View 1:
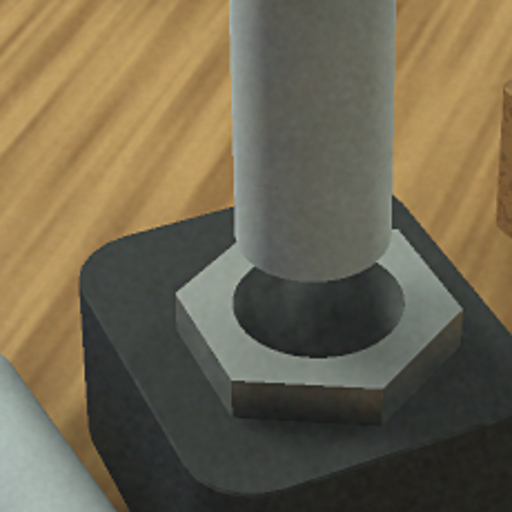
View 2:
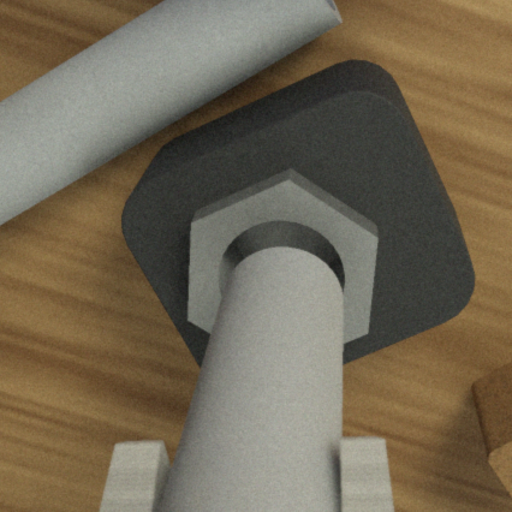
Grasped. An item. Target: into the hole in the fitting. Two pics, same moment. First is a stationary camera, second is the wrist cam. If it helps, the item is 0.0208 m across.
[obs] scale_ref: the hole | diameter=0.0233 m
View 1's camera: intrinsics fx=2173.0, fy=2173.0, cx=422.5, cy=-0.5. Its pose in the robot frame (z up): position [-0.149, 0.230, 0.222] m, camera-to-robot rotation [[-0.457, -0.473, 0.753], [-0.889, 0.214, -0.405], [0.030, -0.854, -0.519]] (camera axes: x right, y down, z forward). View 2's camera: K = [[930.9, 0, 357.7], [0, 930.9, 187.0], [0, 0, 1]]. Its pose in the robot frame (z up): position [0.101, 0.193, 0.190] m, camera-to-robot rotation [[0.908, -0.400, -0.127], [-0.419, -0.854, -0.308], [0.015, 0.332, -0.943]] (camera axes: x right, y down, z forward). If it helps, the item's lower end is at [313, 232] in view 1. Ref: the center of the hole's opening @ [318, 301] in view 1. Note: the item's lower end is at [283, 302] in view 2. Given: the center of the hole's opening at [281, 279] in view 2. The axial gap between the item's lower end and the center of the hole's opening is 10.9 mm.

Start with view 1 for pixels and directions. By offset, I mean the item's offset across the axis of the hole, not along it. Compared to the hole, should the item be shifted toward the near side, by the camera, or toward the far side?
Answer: Toward the near side, 1.0 mm.
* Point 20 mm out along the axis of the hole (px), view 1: [319, 181]
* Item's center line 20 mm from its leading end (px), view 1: [313, 108]
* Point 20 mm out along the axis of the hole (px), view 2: [273, 331]
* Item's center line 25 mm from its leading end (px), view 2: [272, 377]
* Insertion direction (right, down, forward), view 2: [-0.01, -0.33, 0.94]
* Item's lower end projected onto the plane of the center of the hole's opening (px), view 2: [286, 275]
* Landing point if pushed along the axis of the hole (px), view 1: [313, 296]
